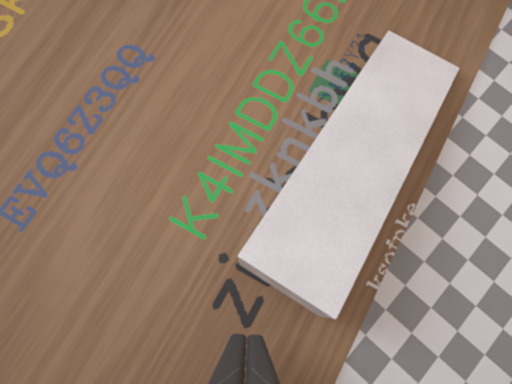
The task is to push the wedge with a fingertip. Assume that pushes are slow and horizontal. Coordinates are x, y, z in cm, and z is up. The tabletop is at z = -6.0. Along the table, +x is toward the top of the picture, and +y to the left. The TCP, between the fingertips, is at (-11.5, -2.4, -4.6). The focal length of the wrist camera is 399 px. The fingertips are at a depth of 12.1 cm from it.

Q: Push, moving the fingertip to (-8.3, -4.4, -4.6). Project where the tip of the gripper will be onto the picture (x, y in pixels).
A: (307, 244)

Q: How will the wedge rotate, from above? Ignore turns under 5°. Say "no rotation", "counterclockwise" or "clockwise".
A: no rotation
